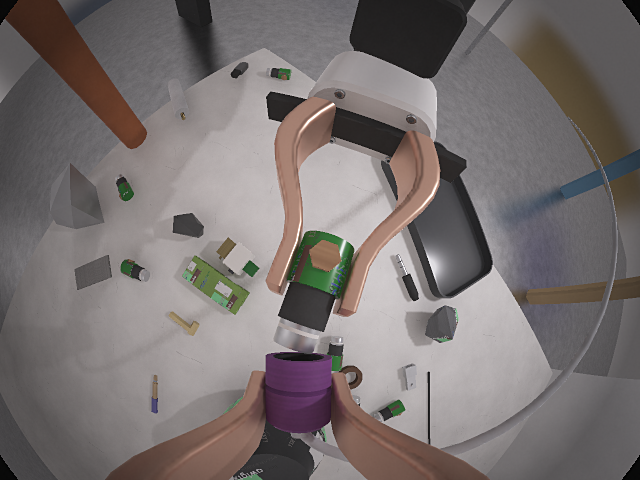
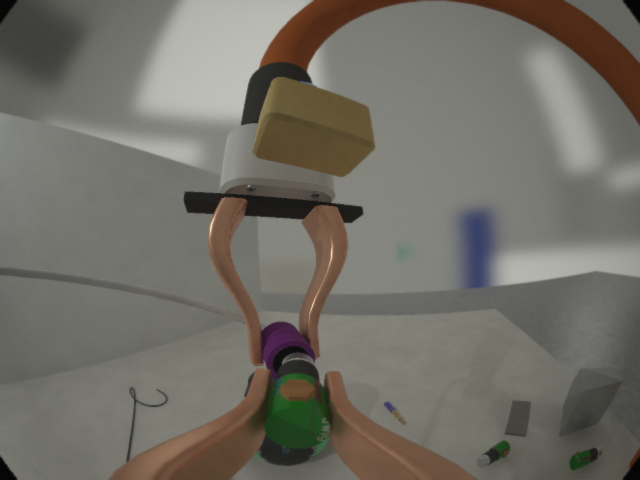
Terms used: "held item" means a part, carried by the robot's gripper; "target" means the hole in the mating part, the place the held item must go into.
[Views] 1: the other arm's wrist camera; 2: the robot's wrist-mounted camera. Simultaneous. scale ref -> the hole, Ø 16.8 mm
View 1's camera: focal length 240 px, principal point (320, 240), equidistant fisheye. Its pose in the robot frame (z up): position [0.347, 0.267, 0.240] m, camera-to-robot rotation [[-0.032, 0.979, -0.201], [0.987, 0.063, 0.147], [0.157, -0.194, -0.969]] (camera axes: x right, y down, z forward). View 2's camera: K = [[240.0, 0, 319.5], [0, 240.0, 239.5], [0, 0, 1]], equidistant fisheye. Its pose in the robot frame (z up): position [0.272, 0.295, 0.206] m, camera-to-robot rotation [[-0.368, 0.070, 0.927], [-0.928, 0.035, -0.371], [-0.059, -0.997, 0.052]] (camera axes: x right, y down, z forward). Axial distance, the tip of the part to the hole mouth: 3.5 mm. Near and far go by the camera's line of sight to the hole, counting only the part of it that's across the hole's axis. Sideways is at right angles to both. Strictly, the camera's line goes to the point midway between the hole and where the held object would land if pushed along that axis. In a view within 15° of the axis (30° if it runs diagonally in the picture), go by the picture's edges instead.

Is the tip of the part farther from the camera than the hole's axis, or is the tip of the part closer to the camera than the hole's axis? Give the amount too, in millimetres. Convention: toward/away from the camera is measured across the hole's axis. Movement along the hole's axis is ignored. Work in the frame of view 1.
Closer, 0.1 mm
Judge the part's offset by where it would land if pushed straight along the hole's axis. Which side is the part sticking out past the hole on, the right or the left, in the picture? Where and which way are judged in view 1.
left
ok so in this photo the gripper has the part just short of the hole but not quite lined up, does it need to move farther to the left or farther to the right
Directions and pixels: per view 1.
farther to the right
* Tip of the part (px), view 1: (292, 346)
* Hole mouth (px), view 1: (298, 356)
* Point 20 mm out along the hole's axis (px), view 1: (299, 300)
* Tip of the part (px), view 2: (298, 365)
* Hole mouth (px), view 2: (291, 362)
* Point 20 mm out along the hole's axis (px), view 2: (305, 387)
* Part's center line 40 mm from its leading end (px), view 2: (297, 429)
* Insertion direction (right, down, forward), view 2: [-0.37, -0.05, 0.93]
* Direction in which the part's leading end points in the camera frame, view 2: [-0.07, -0.03, 1.00]
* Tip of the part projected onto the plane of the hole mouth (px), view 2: (296, 362)
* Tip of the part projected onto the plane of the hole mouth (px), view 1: (292, 356)
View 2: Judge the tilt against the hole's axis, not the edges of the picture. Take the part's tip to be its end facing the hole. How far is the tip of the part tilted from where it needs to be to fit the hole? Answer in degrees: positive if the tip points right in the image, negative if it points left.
+16.0°
